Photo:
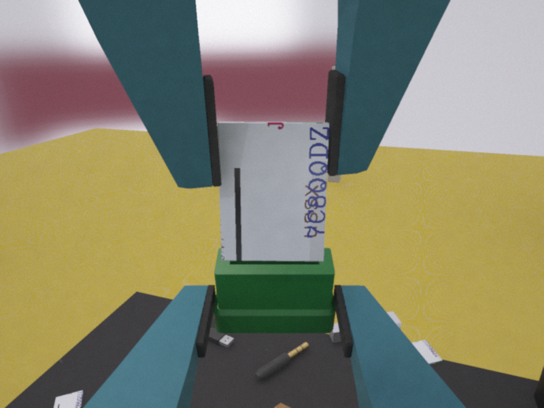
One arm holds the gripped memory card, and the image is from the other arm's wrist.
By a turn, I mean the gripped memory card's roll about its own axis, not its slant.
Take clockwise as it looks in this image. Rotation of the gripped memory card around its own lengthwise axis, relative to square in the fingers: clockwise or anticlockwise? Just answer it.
Clockwise
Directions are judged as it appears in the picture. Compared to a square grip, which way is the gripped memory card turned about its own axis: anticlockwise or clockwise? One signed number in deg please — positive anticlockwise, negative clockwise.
-11.6
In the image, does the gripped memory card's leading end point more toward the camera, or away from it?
Away
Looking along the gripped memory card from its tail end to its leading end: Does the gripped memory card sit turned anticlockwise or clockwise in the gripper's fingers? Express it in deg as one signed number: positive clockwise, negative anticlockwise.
11.6
